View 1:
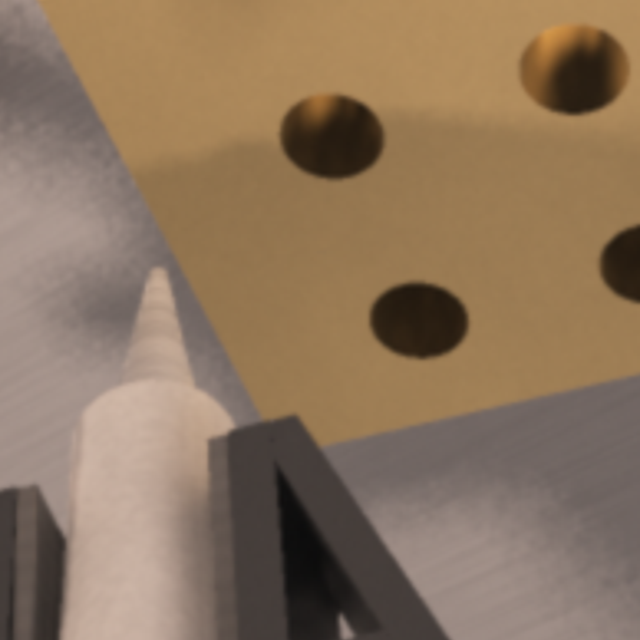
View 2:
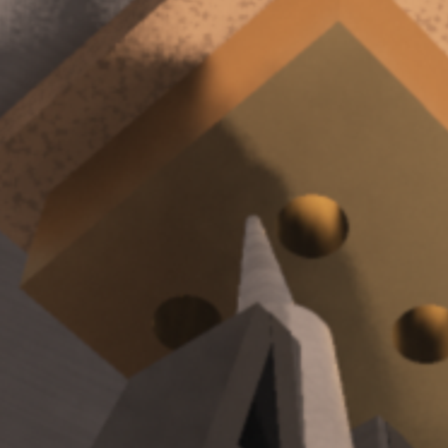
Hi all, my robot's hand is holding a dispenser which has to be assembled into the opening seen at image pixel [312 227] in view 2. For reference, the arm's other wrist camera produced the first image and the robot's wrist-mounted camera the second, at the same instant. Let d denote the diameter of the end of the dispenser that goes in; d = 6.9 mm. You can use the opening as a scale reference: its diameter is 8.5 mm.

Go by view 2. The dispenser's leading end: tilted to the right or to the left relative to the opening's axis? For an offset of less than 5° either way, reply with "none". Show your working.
Leading end at (253, 221)
10 mm back along its center line: (261, 279)
If it were straight, that would be at (248, 272)
The difference has a component of 13.4 px to the right
At about 10.07 px/mm, that's 13.4 / 10.07 = 1.3 mm
Its tail end leans asin(1.3 / 10) = 7° that way, so its leading end points to the left
=> Left
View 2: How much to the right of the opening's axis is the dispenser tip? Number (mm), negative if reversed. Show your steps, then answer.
Leading end at (253, 221), opening at (312, 227)
Gap along the axis ≈ 16.8 mm
Pushed straight in, it lands at (259, 147)
Its miss has a component of 57.0 px to the left
Scale that way ≈ 8.75 px/mm
Offset = 57.0 / 8.75 = 6.5 mm
=> -6.5
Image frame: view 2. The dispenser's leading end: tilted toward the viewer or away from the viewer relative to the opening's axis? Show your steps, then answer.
Leading end at (253, 221)
10 mm back along its center line: (261, 279)
If it were straight, that would be at (248, 272)
The difference has a component of 7.4 px away from the viewer
At about 8.49 px/mm, that's 7.4 / 8.49 = 0.9 mm
Its tail end leans asin(0.9 / 10) = 5° that way, so its leading end points toward the viewer
=> Toward
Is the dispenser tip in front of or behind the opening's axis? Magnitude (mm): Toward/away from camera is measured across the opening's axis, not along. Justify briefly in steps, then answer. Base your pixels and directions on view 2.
View 2: leading end at (253, 221), opening at (312, 227)
View 1: leading end at (157, 275), opening at (331, 137)
Let g be the gap along the axis, d the offset away from view 2's camera, and s the offset to the right in view 2
s ≈ -6.5 mm
In view 2 it looks -0.4 mm out along the axis: 0.51 g + 0.86 d + 0.03 s = -0.4
In view 1 it looks -11.7 mm across the axis (right is positive): 0.95 d + 0.31 s = -11.7
Solving: g = 16.8 mm, d = -10.2 mm
=> In front, 10.2 mm
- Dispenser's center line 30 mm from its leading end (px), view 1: (154, 532)
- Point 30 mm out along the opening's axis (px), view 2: (307, 378)
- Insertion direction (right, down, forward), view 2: [0.03, -0.49, 0.87]
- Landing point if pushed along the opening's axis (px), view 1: (186, 147)
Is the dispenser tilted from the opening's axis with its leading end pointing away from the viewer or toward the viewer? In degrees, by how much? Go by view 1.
Away, 6°
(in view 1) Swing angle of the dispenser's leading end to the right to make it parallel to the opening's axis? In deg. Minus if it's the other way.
7
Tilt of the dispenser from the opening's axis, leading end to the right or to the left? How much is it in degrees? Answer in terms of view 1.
Left, 7°
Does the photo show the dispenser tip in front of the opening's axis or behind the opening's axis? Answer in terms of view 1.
Behind
